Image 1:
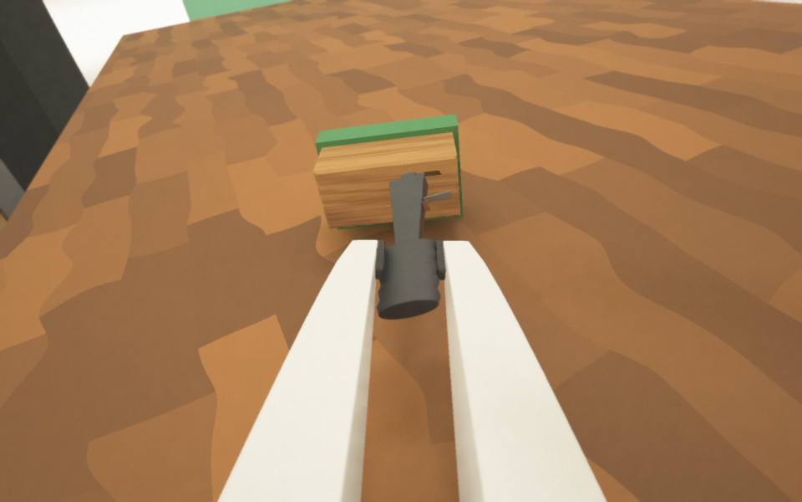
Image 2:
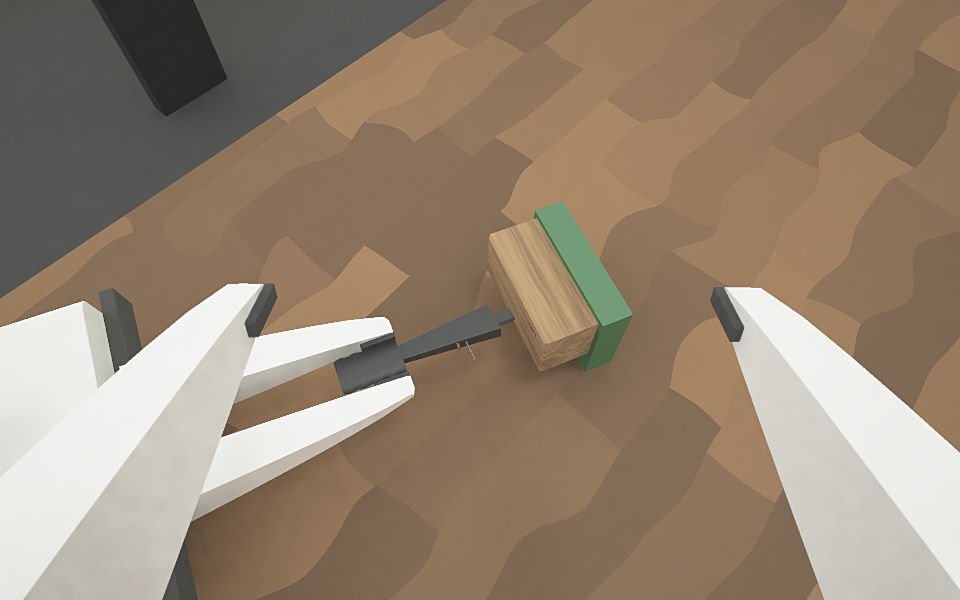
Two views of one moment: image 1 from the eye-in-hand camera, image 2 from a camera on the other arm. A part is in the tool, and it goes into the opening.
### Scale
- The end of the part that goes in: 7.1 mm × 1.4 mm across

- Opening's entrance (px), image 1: x=431, y=173
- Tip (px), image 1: x=408, y=174
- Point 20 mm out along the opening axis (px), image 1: x=433, y=197
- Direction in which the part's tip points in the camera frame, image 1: [0.02, -0.60, 0.80]
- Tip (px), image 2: x=512, y=313
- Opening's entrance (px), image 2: x=532, y=330
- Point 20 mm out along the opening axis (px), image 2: x=490, y=346
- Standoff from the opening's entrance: 0.6 cm
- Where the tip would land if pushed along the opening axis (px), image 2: x=524, y=308
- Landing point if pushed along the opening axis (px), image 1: x=408, y=167
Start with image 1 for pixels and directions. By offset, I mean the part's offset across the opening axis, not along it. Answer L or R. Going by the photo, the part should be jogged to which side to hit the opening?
R
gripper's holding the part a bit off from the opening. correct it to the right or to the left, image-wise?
to the right
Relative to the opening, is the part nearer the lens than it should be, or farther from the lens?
Nearer
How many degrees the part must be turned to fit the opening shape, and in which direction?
10° clockwise
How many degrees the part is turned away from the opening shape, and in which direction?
10° counterclockwise
